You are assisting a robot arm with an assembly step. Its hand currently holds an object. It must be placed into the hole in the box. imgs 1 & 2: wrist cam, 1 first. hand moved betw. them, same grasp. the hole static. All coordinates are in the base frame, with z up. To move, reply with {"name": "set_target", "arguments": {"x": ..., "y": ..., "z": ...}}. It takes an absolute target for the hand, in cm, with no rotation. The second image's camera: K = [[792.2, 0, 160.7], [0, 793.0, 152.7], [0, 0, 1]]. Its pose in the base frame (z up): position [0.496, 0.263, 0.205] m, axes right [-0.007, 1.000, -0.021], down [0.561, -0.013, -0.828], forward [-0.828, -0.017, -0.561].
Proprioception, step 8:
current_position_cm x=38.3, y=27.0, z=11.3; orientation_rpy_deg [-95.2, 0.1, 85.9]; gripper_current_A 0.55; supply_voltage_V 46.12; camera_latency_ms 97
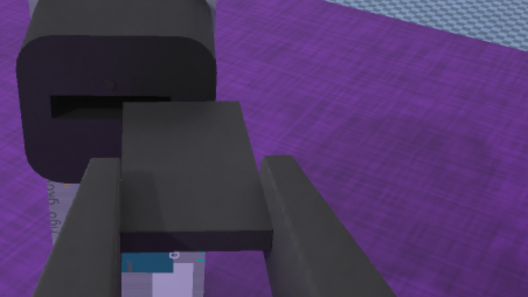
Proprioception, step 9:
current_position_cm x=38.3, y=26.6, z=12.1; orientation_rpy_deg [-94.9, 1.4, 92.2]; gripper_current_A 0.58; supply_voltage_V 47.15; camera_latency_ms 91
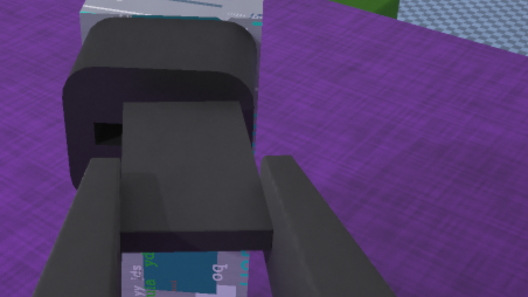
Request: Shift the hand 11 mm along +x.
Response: {"name": "set_target", "arguments": {"x": 39.4, "y": 26.6, "z": 12.1}}
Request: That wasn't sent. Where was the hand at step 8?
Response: x=38.3, y=27.0, z=11.3
